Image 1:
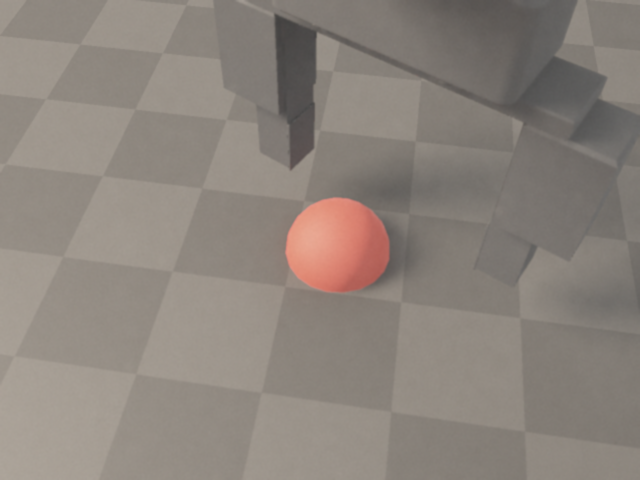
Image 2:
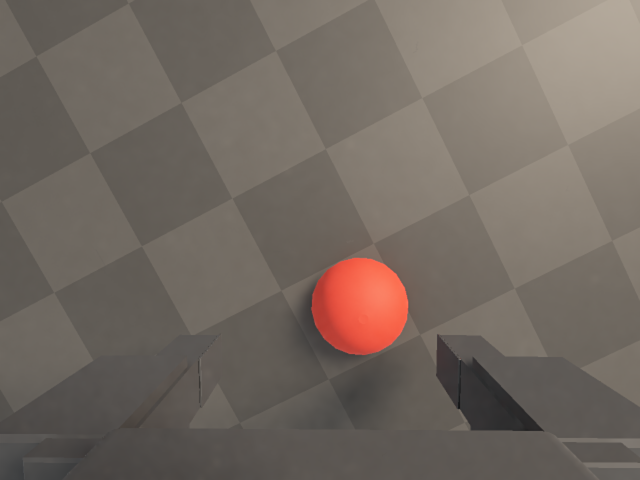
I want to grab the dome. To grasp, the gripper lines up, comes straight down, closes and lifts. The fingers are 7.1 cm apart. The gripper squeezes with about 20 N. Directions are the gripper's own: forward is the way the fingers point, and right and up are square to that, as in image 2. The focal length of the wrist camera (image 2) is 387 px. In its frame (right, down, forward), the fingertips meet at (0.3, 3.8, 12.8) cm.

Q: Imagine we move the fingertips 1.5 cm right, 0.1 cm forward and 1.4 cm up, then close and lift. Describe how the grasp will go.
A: The fingers miss it, and close on air.
